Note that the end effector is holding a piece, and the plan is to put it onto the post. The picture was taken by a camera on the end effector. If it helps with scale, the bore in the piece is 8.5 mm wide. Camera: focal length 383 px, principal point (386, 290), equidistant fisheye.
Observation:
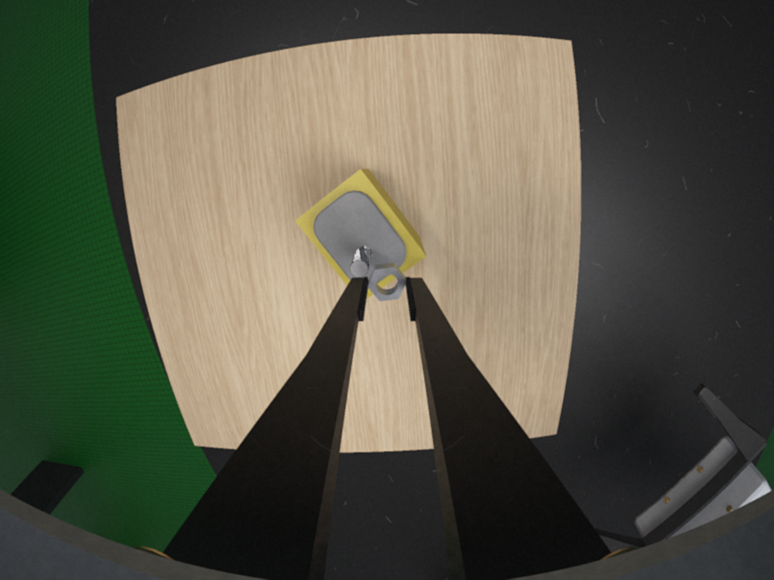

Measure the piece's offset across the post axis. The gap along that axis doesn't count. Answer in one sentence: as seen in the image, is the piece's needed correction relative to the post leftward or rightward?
Its needed correction is leftward.
